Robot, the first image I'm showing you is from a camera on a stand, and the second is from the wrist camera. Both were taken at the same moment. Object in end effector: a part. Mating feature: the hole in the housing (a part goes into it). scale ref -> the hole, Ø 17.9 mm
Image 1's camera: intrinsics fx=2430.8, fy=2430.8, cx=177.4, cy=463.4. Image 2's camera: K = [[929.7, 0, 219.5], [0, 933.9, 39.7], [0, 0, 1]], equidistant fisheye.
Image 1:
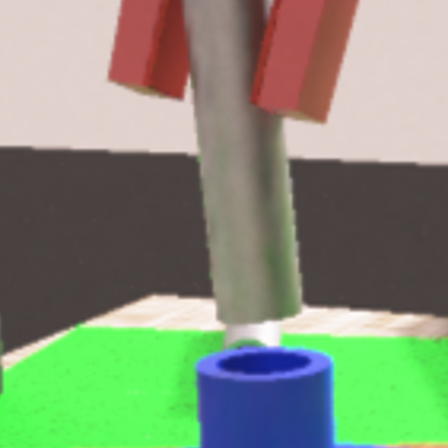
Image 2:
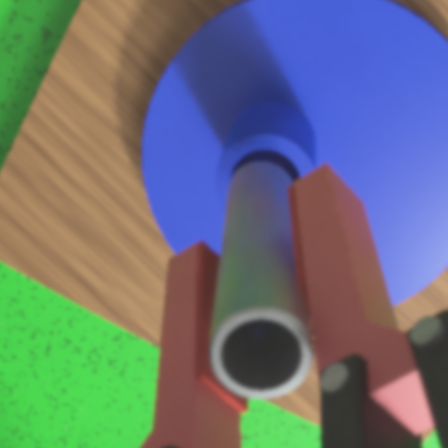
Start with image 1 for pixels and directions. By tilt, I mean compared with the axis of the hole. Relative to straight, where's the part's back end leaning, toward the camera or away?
It's leaning away from the camera.

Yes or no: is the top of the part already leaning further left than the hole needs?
yes
